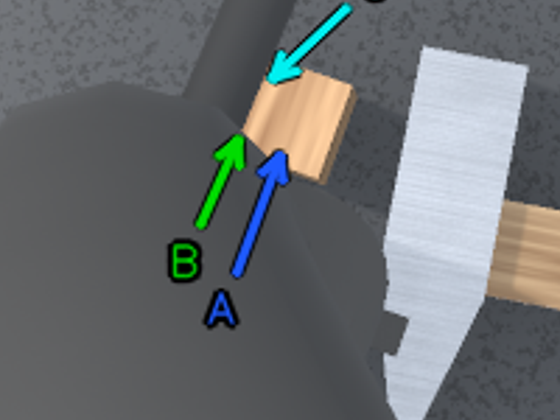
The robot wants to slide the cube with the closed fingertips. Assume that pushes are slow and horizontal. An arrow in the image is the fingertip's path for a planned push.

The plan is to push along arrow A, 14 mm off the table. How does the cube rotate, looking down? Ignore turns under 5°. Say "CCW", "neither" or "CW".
neither
